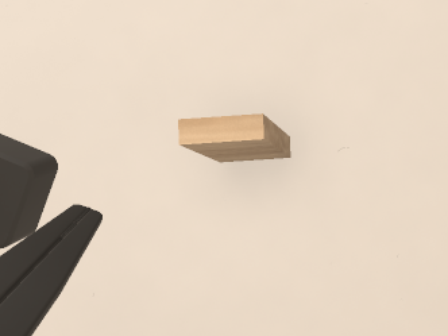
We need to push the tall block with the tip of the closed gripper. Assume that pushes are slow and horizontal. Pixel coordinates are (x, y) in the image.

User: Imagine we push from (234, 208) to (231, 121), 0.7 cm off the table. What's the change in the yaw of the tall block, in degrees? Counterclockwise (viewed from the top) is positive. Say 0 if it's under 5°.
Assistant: -57
